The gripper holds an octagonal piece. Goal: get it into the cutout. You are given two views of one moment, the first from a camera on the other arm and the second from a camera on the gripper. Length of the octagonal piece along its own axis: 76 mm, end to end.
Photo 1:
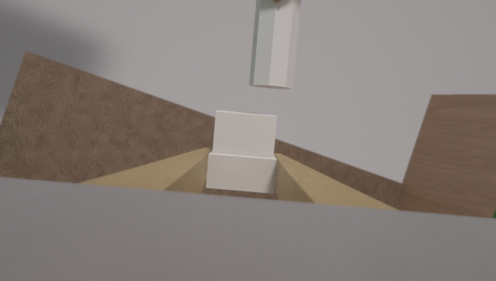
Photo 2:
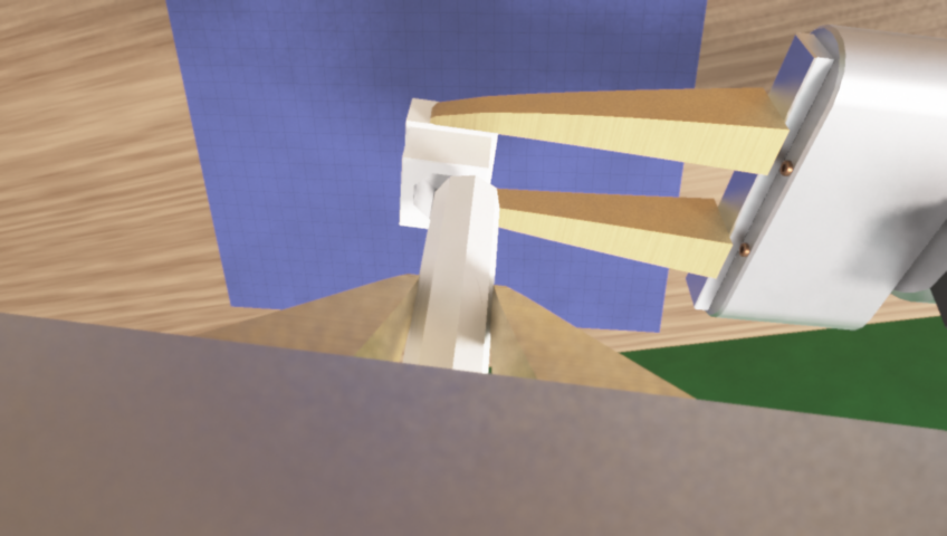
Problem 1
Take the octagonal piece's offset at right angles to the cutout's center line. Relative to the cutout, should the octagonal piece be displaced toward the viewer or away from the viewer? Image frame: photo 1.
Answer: Away from the viewer
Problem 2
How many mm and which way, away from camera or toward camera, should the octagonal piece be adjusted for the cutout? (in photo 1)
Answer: 7.4 mm away from the camera.
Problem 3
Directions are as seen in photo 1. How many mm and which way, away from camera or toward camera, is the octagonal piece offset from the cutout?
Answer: 7.4 mm toward the camera.
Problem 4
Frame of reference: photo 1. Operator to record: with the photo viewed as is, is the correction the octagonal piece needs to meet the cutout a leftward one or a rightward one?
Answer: Leftward
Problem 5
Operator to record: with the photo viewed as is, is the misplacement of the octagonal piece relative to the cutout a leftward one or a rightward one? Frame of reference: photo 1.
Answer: Rightward
